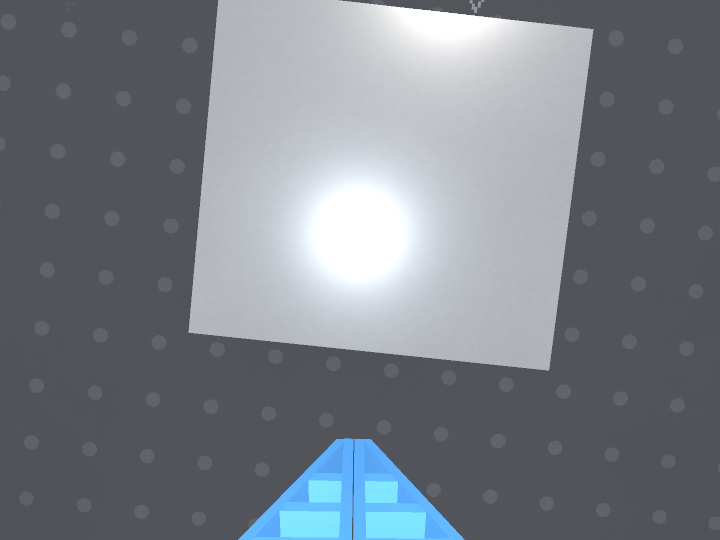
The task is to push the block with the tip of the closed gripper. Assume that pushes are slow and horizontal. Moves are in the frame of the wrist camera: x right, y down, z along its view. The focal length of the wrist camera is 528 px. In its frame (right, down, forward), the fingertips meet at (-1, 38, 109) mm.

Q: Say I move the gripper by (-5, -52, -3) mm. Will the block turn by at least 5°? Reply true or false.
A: true

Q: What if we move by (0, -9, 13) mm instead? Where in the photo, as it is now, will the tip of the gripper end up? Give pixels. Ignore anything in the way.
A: (354, 396)

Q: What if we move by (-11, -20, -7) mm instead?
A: (294, 364)

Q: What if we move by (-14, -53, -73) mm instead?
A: (132, 46)

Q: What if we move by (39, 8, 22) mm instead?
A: (510, 457)
